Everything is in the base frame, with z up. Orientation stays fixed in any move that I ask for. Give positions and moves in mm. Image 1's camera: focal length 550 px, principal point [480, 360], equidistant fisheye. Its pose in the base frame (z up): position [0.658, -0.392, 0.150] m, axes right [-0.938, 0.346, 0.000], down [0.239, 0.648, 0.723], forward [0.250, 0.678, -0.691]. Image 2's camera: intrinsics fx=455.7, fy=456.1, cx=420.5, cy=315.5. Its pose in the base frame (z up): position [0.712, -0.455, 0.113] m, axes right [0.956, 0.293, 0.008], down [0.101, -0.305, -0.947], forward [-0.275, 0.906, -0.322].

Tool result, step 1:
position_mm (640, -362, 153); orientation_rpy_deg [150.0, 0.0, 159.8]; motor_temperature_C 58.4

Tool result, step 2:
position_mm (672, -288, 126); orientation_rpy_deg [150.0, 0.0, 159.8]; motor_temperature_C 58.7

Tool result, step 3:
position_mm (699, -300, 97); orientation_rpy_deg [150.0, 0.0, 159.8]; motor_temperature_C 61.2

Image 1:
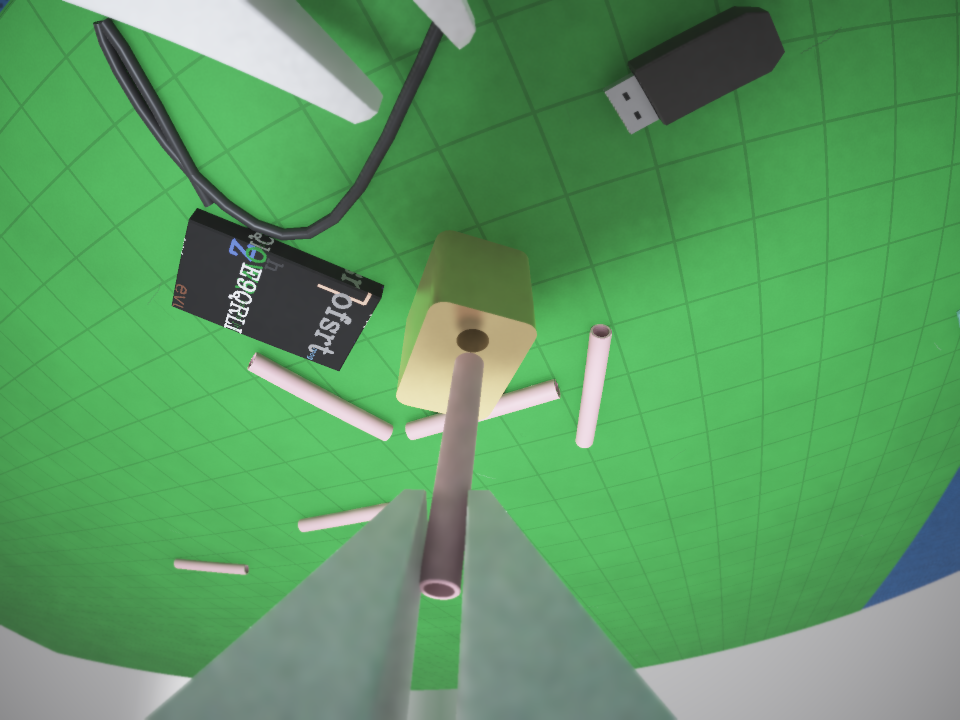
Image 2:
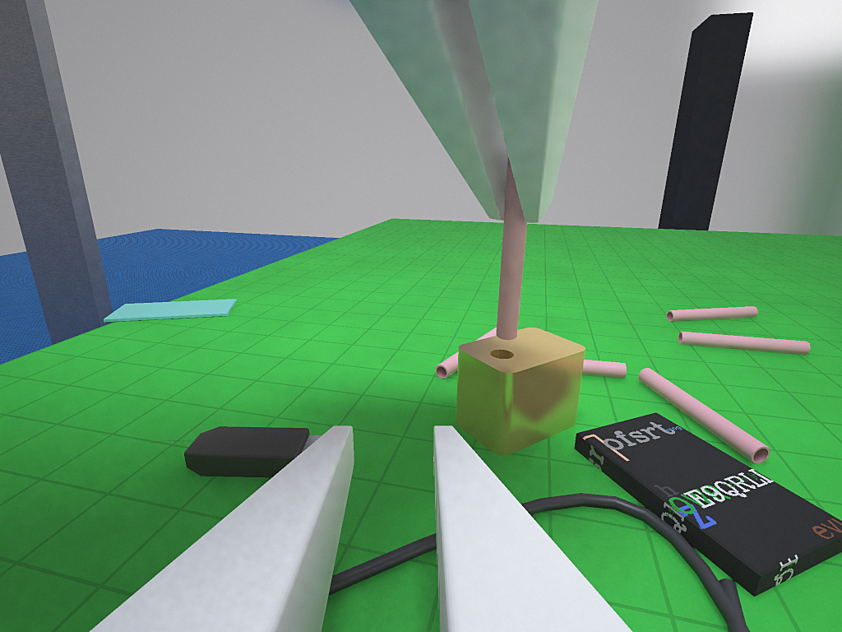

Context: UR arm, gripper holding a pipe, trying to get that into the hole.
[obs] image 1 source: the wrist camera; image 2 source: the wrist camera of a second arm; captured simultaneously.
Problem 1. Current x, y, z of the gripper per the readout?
(699, -300, 97)
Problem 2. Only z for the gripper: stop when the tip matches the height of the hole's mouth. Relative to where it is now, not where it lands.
(0, 0, -8)
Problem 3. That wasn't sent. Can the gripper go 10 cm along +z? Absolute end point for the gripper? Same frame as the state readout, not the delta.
(699, -300, 197)
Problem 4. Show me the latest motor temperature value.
61.2 C
